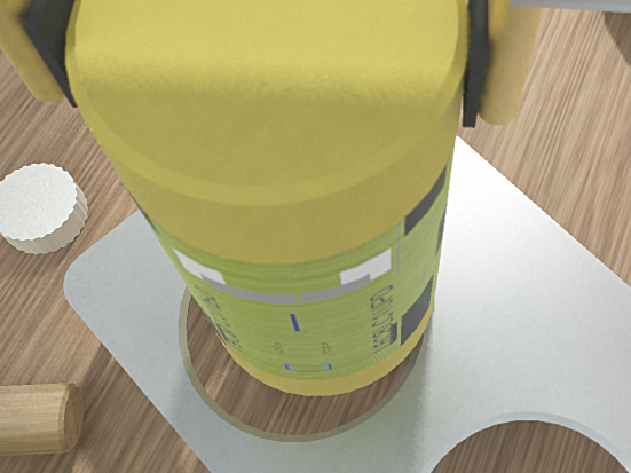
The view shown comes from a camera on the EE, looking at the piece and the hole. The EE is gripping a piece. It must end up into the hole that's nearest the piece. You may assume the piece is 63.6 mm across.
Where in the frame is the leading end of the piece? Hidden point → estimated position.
[324, 283]

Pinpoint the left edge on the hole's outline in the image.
[186, 345]

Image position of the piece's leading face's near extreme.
[350, 385]

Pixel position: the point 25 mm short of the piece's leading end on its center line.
[318, 251]

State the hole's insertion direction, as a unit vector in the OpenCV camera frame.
[-0.05, 0.50, 0.86]

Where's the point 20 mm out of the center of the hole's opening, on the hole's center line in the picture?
[296, 290]

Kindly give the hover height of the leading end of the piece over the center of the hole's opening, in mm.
1.1

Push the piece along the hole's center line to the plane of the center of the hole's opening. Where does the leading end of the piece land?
[324, 284]

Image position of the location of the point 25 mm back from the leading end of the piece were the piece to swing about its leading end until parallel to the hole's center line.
[318, 251]

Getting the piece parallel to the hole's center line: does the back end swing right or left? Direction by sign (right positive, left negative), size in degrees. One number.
0

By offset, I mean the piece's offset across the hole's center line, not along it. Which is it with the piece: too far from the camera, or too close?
Too far from the camera, 6.5 mm.

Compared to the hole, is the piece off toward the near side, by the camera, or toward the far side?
Toward the far side, 6.5 mm.

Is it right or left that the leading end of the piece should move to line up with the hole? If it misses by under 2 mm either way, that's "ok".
Left

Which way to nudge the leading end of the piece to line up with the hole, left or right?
Left
